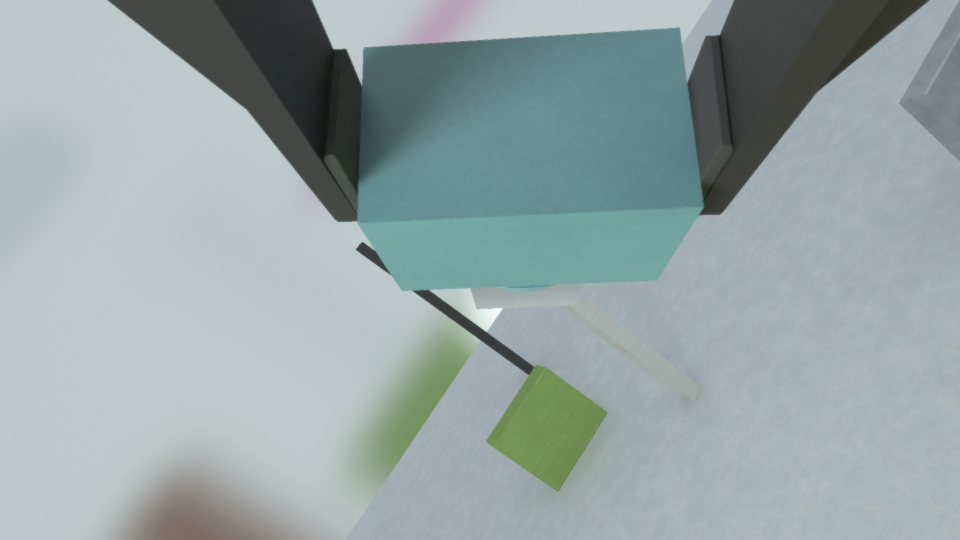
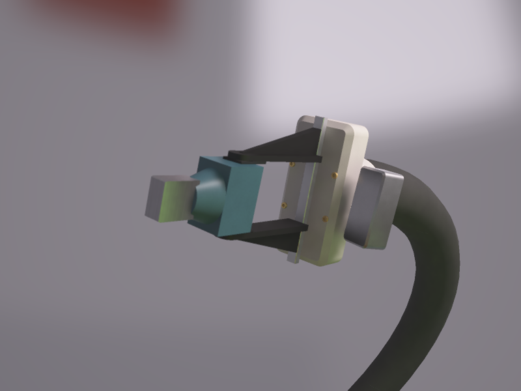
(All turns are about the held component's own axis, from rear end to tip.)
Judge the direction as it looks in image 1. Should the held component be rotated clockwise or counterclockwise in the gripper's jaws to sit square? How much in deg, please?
clockwise, 2°
